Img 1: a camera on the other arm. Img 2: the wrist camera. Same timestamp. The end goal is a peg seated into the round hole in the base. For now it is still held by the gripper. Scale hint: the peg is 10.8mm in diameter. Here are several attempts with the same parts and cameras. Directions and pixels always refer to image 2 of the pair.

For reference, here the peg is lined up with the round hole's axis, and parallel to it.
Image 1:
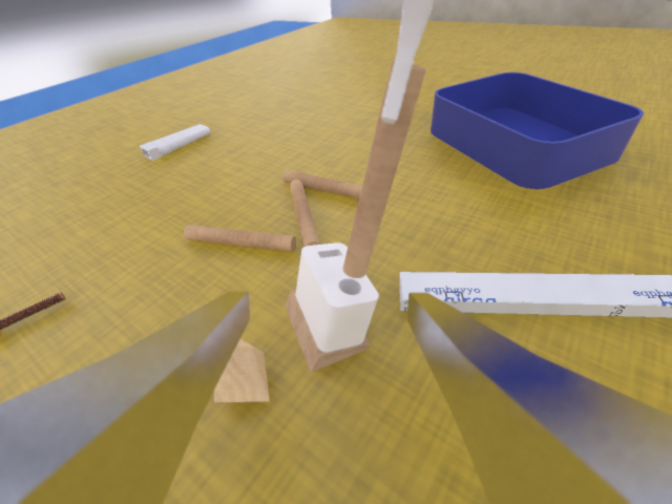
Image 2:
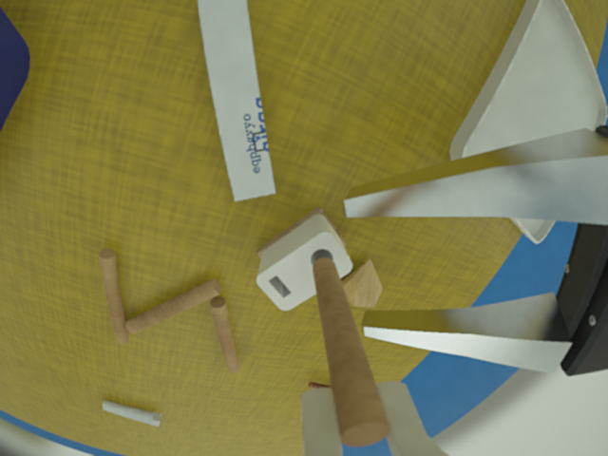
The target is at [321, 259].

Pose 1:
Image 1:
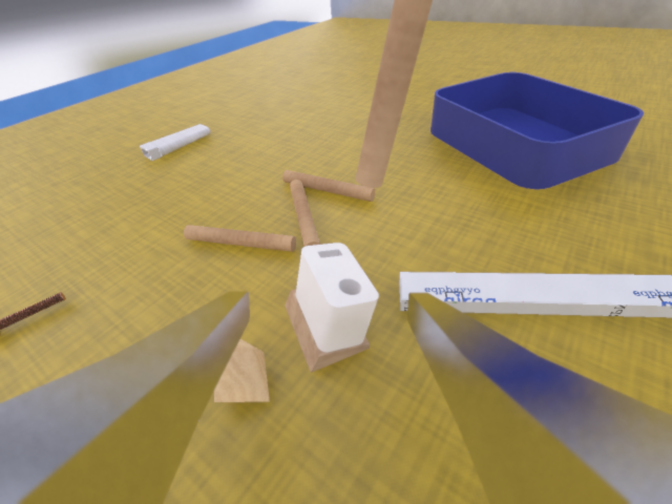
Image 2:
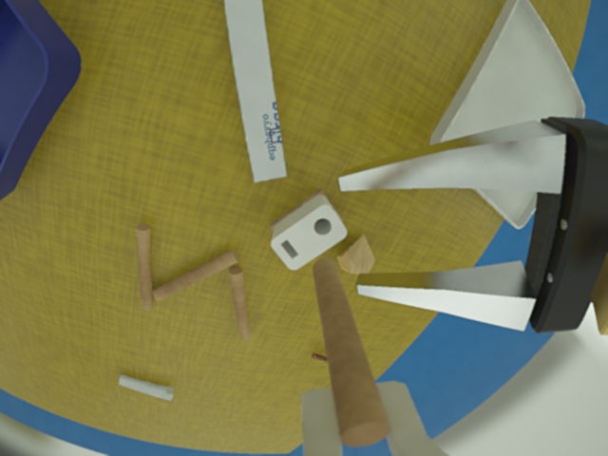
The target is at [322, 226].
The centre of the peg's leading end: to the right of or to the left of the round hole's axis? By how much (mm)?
4.9 mm left

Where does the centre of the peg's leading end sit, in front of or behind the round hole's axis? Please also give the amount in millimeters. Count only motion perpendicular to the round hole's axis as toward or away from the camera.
2.3 mm behind

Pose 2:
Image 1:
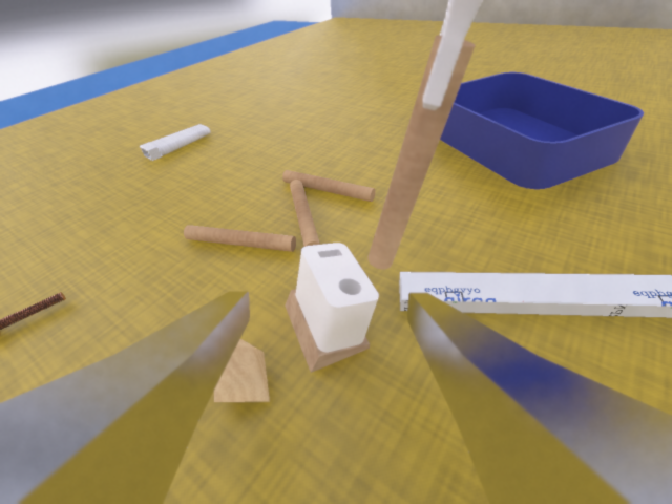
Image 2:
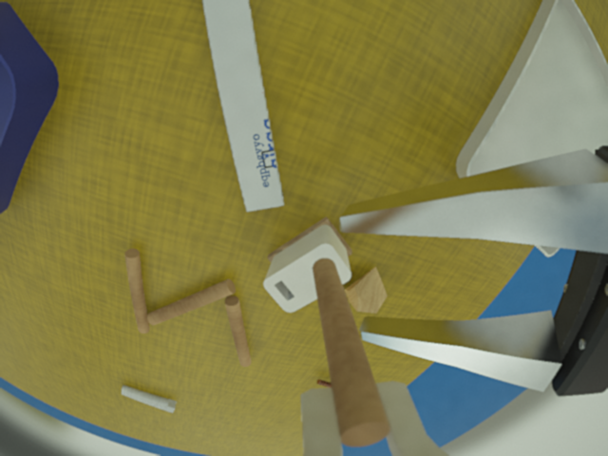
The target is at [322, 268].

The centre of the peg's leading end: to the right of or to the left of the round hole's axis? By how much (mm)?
0.7 mm right

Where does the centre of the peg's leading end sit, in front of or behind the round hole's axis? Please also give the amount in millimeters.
9.5 mm in front

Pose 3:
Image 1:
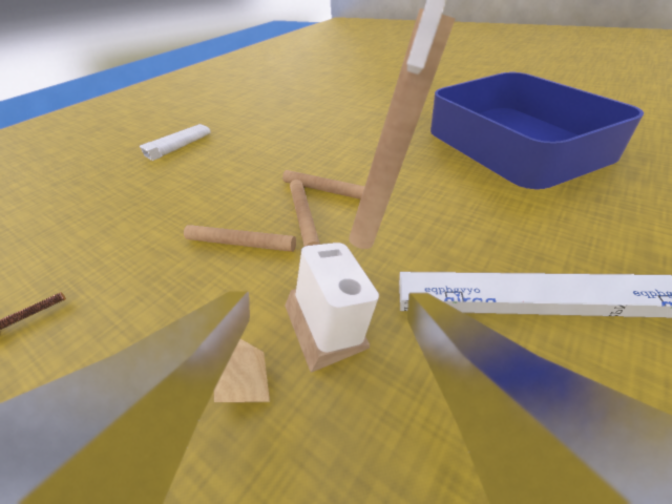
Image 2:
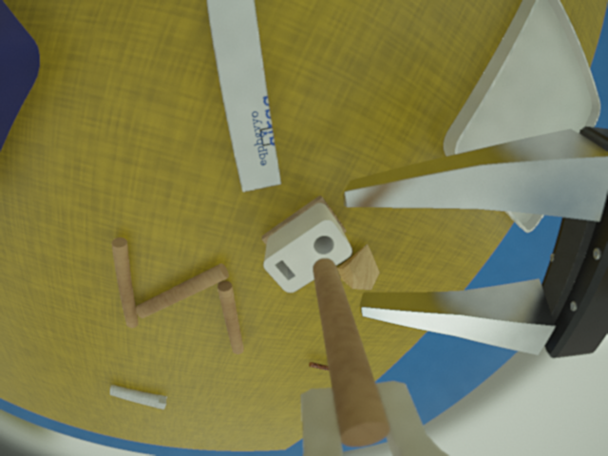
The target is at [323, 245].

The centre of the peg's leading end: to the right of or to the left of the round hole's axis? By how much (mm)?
2.9 mm left

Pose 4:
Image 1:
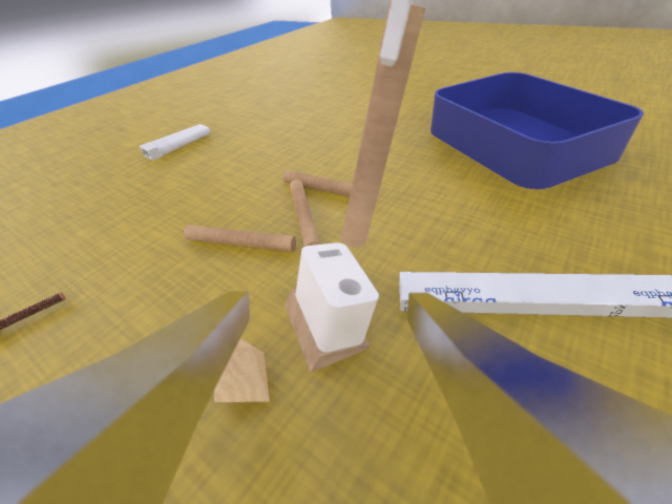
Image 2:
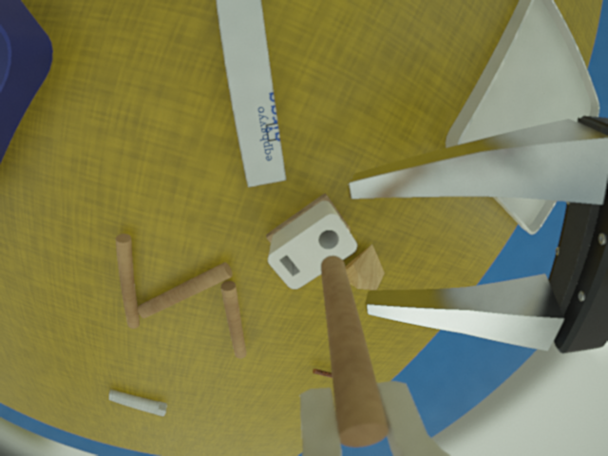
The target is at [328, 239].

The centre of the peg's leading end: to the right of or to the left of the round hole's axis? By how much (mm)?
2.5 mm left

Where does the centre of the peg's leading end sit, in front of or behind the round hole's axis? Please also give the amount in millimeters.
3.0 mm behind

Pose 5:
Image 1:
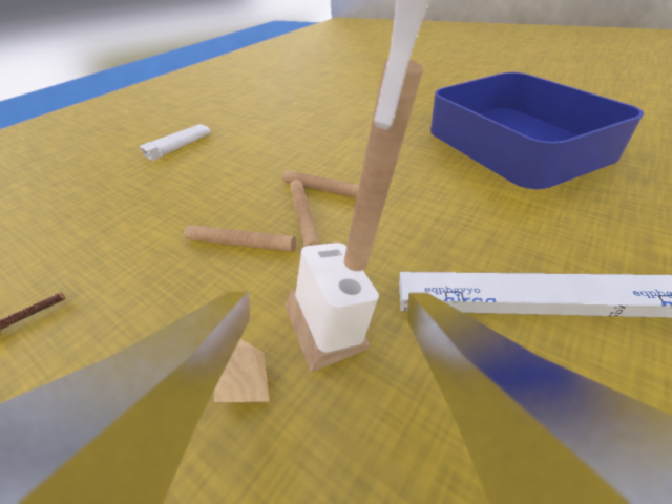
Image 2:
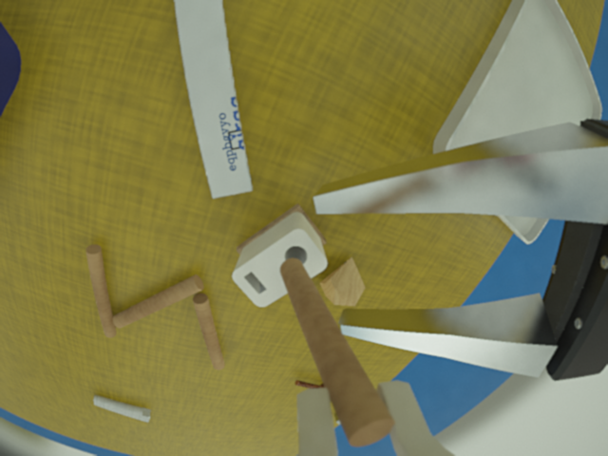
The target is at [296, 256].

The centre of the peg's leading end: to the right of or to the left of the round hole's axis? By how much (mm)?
2.2 mm left

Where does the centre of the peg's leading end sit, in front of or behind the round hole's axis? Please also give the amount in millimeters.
0.4 mm behind
